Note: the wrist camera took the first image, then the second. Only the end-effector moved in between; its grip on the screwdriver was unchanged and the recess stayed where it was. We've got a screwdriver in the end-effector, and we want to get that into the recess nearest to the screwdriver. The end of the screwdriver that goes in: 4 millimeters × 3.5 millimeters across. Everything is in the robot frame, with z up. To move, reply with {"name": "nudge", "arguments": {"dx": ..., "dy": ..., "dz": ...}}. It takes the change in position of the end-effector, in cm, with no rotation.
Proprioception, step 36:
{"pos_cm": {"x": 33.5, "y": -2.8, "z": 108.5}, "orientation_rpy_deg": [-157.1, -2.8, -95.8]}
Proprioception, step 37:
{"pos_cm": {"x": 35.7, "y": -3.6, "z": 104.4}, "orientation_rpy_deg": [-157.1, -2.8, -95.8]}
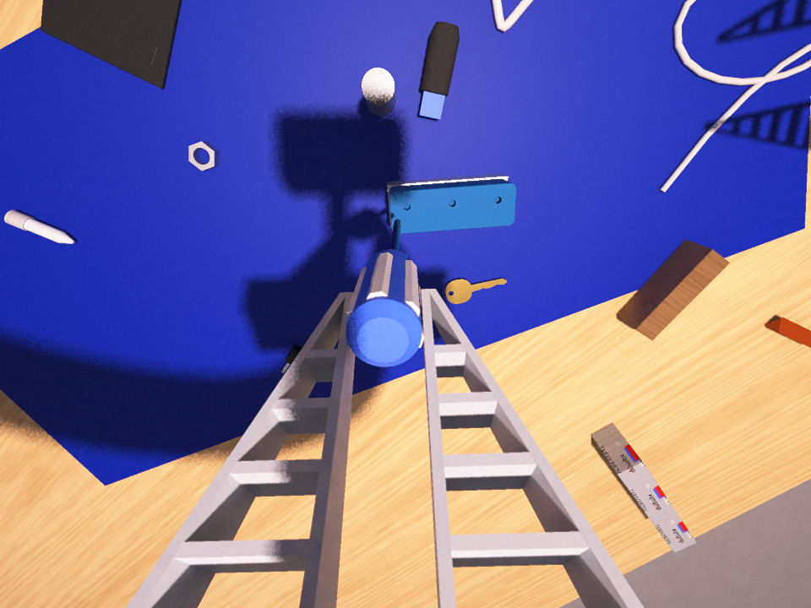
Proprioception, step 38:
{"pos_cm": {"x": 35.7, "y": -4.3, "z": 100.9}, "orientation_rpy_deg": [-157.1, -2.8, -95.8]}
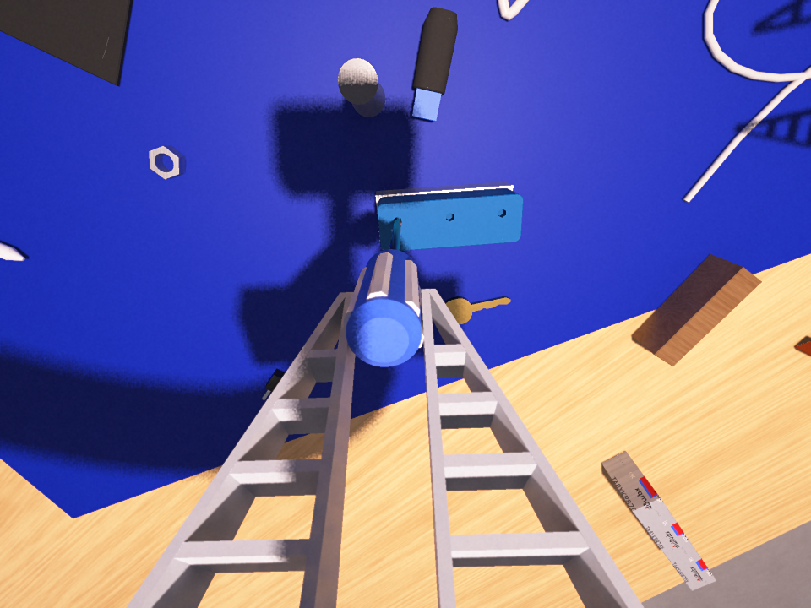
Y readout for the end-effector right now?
-4.3 cm

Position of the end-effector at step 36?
{"x": 33.5, "y": -2.8, "z": 108.5}
